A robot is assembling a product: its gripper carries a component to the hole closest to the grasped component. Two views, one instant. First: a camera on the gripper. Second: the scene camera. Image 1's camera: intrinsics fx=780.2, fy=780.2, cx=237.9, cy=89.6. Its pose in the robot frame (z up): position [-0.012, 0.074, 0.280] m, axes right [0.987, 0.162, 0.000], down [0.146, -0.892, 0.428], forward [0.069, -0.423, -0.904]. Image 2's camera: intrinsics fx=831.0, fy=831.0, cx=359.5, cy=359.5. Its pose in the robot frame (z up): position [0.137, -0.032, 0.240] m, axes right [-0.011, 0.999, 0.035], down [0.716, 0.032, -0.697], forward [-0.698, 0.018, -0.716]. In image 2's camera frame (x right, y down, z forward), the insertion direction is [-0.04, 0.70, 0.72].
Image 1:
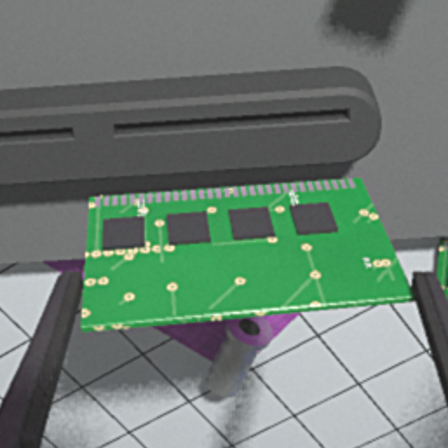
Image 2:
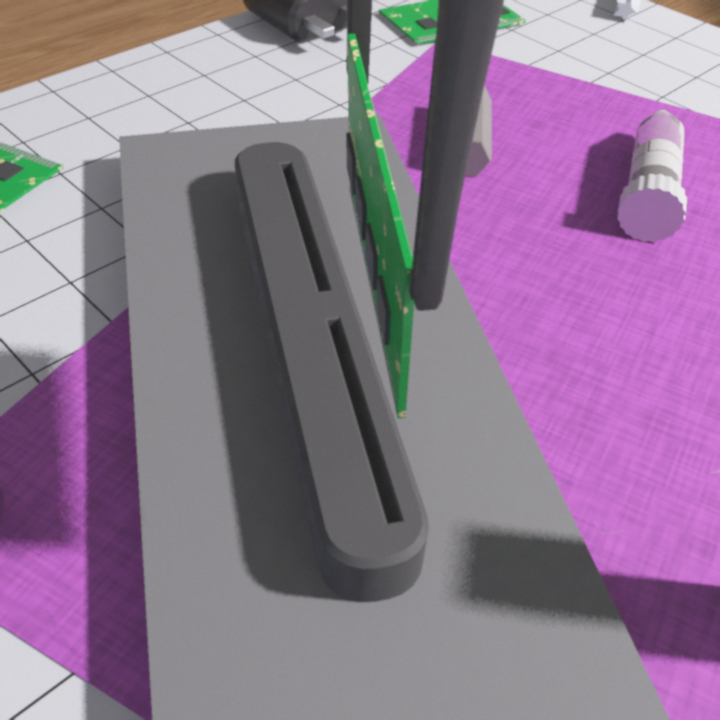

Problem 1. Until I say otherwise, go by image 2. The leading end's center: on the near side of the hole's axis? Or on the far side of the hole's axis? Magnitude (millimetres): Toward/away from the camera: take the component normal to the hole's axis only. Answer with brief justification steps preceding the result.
Image 2: leading end at [374, 292], hole at [360, 408]
Image 1: leading end at [227, 189], hole at [230, 123]
Let g be the gap along the axis, d the offset away from image 2's camera, and s the offset to the right in image 2
s ≈ 1.7 mm
In image 2 it looks 25.0 mm out along the axis: 0.66 g + 0.76 d = 25.0
In image 1 it looks -0.3 mm across the axis (right is positive): -0.98 d + 0.18 s = -0.3
Solving: g = 37.2 mm, d = 0.6 mm
=> far side, 0.6 mm

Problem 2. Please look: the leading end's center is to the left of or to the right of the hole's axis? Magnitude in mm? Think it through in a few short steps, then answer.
Leading end at [374, 292], hole at [360, 408]
Gap along the axis ≈ 37.5 mm
Pushed straight in, it lands at [367, 407]
Its miss has a component of 7.1 px right
Scale that way ≈ 4.05 px/mm
Offset = 7.1 / 4.05 = 1.8 mm
=> right, 1.8 mm

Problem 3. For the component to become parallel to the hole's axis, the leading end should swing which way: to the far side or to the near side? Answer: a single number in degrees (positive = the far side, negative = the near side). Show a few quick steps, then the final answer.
If it were straight, the component would be seen about 49° from end-on
It's seen about 41° from end-on
Its back end leans 49 - 41 = 8° to the near side, so its leading end points to the far side
=> -8

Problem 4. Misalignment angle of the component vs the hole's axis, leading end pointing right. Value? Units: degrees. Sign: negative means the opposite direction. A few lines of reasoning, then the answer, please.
Leading end at [374, 292]
30 mm back along its center line: [376, 185]
If it were straight, that would be at [382, 172]
The difference has a component of 5.1 px left
At about 5.34 px/mm, that's 5.1 / 5.34 = 1.0 mm
Its back end leans asin(1.0 / 30) = 2° that way, so its leading end points right
=> 2

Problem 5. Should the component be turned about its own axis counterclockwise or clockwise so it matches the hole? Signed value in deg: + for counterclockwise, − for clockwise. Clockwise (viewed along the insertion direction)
4
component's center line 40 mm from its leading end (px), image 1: [251, 310]
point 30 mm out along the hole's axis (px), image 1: [229, 179]
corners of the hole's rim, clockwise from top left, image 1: [113, 125], [348, 110], [348, 120], [114, 135]
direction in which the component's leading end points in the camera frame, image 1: [-0.13, -0.48, 0.87]
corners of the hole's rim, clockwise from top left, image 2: [326, 319], [338, 317], [401, 519], [387, 522]
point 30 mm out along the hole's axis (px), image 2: [364, 319]
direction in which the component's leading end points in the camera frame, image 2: [0.00, 0.60, 0.80]
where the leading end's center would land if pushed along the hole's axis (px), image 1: [229, 117]
